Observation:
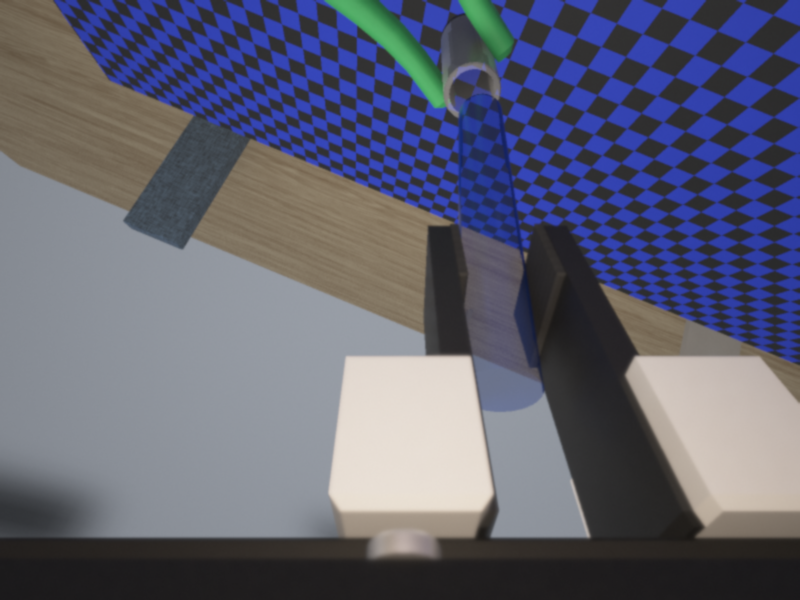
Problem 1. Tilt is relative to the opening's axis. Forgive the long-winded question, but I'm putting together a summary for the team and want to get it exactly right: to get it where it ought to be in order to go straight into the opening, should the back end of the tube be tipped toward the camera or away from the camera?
Away

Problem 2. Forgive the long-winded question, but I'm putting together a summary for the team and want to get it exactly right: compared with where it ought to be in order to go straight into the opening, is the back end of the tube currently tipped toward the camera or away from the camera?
Toward

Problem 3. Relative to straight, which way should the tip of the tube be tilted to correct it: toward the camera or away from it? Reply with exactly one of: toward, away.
toward

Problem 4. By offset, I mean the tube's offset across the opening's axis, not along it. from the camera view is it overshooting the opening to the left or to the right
to the right

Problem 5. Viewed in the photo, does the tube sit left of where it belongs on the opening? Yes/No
No

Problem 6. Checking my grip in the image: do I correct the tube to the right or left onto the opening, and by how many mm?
Left, 1 mm

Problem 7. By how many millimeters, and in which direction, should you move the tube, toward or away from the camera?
1 mm toward the camera

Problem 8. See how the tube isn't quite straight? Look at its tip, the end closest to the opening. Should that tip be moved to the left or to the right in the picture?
Left

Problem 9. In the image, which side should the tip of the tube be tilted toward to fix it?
Left
